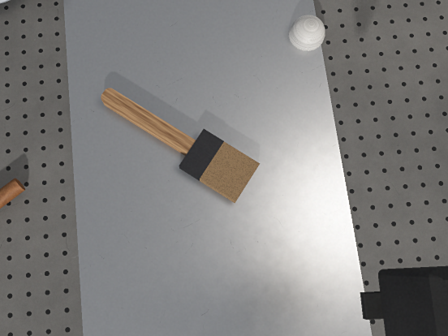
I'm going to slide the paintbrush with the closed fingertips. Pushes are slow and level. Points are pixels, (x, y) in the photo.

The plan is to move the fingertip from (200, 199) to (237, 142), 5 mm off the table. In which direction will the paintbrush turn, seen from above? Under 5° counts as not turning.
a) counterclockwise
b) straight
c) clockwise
a
